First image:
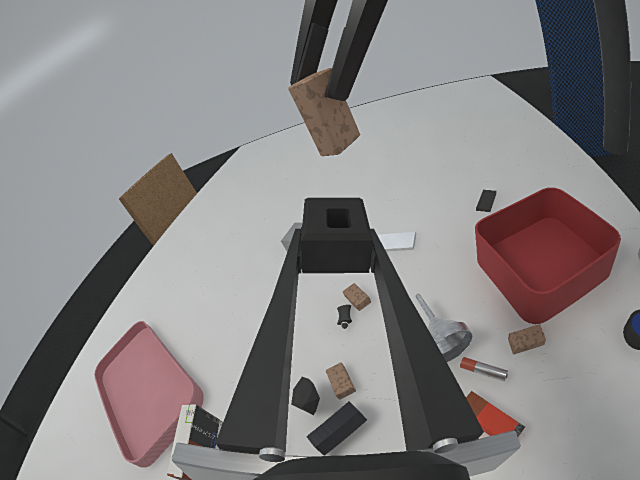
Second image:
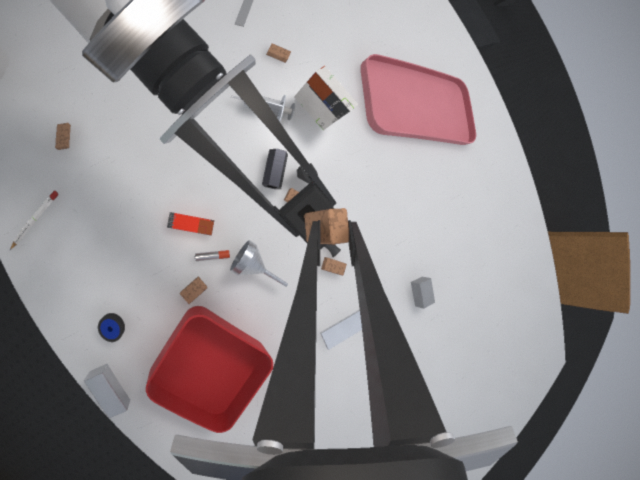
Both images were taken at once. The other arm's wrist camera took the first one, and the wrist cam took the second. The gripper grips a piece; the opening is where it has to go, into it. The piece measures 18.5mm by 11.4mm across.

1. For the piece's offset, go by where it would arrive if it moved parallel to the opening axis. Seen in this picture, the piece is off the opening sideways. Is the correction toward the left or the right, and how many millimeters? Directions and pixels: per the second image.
Toward the right, 2.6 mm

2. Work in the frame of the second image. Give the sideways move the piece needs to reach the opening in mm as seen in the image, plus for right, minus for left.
+2.6 mm

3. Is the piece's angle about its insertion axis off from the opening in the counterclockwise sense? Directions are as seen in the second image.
No.

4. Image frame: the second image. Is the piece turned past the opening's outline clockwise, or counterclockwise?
clockwise

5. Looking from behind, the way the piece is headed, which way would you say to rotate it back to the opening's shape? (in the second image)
Counterclockwise.

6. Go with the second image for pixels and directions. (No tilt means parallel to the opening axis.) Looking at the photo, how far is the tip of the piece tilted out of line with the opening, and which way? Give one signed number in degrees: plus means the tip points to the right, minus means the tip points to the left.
-17.5°

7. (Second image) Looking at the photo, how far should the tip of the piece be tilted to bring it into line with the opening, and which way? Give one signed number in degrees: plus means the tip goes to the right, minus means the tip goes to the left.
17.5°

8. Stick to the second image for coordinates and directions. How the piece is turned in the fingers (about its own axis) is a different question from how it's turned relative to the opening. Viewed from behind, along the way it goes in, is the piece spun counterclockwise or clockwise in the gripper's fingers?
counterclockwise

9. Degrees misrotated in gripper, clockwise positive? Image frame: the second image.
-6.2°

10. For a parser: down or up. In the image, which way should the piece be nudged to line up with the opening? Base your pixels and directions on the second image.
down

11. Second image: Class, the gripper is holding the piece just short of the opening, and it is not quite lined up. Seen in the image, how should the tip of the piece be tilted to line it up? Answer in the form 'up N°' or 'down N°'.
up 15.7°

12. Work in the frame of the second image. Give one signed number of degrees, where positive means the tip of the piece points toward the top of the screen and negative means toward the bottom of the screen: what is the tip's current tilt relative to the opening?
-15.7
